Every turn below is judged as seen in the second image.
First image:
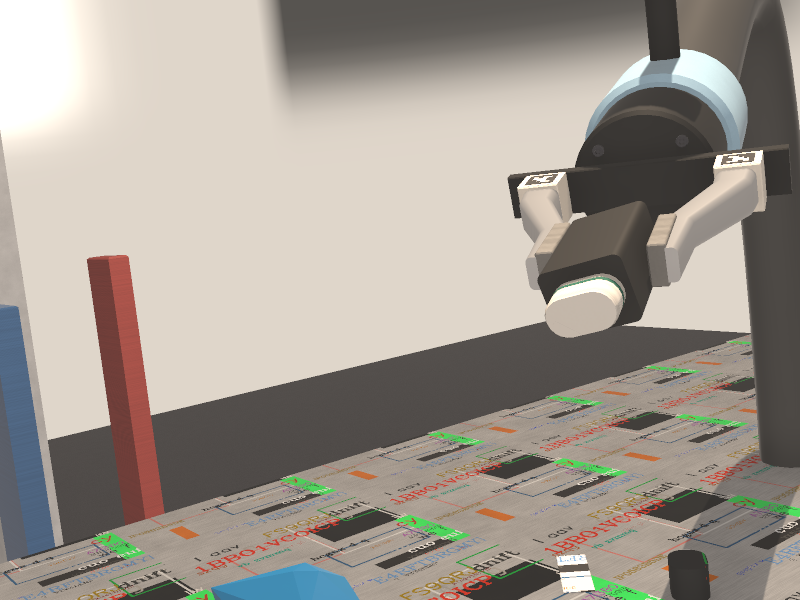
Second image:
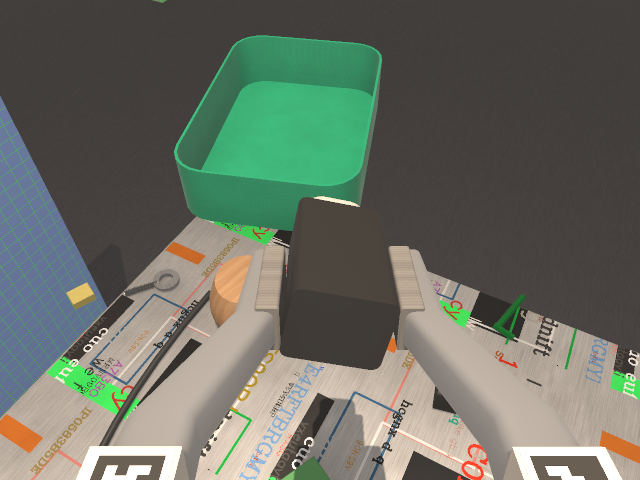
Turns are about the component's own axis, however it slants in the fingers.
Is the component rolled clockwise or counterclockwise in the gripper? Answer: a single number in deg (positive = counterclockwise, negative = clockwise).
-12.1
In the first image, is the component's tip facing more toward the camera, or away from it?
toward
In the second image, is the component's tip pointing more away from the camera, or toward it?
away
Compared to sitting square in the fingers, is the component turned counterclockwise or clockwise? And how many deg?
clockwise, 12.1 deg
